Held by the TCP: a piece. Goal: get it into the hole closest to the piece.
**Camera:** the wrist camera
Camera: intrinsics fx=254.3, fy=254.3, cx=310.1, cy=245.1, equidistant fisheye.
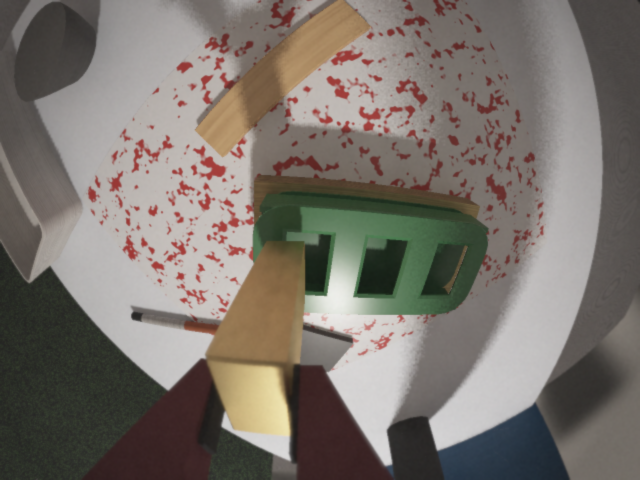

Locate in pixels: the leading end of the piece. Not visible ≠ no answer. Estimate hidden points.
[286, 271]

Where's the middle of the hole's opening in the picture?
[306, 265]

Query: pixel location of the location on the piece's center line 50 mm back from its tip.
[269, 340]

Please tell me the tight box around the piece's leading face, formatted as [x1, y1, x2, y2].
[269, 242, 303, 297]

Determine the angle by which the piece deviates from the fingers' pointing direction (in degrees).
8 deg

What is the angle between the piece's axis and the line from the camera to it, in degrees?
26 deg

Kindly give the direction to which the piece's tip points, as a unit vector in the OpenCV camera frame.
[0.03, -0.33, 0.94]

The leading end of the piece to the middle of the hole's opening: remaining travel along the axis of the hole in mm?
11 mm

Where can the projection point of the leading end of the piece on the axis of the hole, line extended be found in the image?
[306, 276]

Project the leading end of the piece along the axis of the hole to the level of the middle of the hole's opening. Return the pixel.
[288, 259]

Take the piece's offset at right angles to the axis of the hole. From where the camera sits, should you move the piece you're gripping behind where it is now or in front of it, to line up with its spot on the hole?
Behind

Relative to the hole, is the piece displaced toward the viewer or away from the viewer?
Toward the viewer

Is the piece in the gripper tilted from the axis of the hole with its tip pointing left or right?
Right

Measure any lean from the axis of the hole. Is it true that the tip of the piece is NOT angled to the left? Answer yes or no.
yes

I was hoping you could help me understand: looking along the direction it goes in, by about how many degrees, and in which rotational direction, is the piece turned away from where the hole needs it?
4° counterclockwise

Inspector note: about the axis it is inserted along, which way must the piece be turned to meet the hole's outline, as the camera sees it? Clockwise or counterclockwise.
clockwise

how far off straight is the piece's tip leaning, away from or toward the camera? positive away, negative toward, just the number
+8°

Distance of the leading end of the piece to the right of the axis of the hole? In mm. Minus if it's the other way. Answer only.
-10

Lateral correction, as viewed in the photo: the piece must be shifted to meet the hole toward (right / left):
Right
